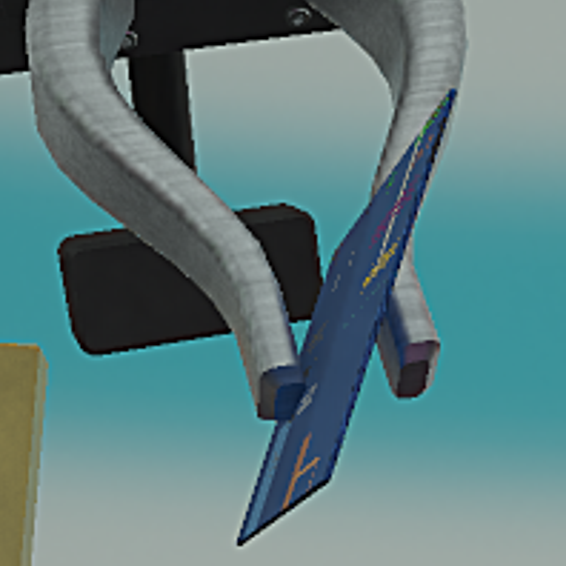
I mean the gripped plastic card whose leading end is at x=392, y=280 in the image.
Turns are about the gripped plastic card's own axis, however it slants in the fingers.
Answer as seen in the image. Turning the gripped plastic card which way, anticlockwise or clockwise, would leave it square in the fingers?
anticlockwise
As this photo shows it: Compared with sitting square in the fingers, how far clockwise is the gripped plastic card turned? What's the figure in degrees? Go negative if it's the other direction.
30
